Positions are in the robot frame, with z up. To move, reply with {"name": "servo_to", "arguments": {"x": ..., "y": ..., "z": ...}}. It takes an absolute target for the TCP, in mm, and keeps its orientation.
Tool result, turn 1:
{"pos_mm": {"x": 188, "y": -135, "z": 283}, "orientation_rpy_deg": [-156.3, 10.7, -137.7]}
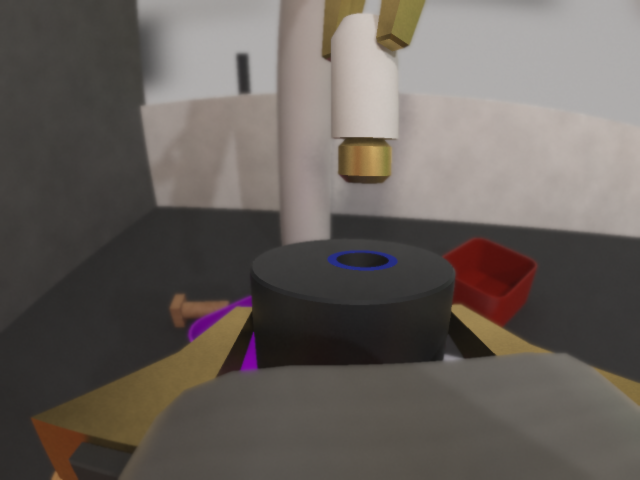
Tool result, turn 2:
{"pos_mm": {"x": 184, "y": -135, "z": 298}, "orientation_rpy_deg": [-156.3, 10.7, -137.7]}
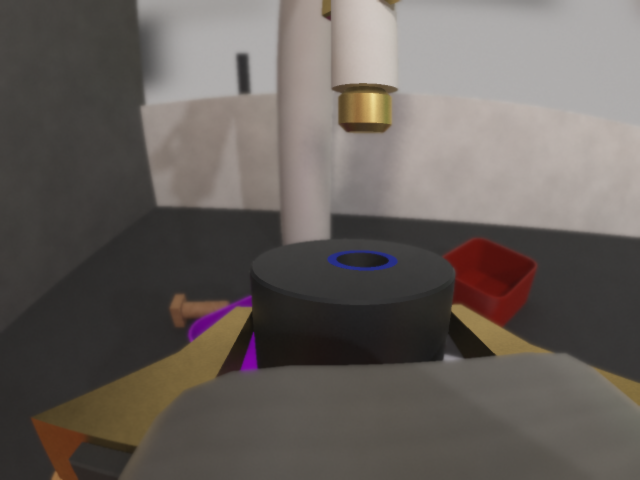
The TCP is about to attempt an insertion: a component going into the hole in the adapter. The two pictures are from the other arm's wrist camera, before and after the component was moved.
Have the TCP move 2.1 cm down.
{"name": "servo_to", "arguments": {"x": 184, "y": -135, "z": 277}}
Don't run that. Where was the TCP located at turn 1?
{"x": 188, "y": -135, "z": 283}
